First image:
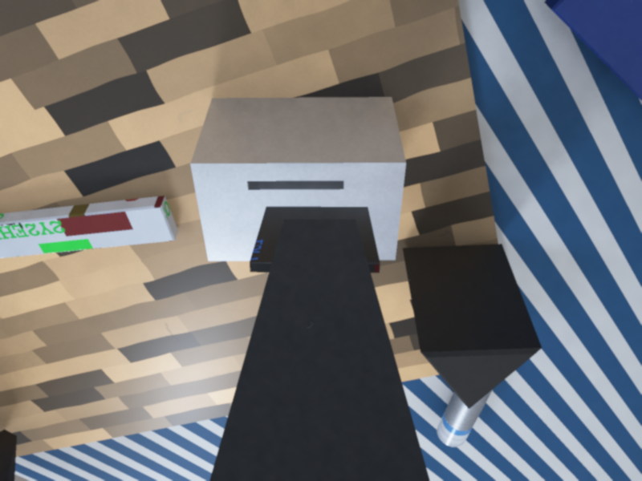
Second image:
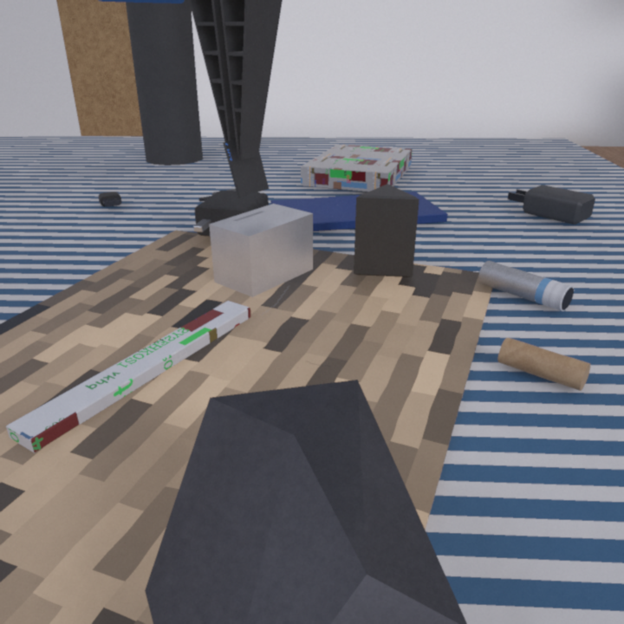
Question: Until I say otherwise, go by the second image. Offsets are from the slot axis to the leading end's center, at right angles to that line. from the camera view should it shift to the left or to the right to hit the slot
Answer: to the left

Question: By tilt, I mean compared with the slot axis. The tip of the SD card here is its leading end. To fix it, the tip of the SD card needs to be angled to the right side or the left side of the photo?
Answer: It needs to be angled to the left side.

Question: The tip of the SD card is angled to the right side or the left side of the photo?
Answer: It is angled to the right side.

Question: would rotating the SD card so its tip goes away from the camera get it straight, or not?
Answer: yes

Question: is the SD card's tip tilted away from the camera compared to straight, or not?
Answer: no

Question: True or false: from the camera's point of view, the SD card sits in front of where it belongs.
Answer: False
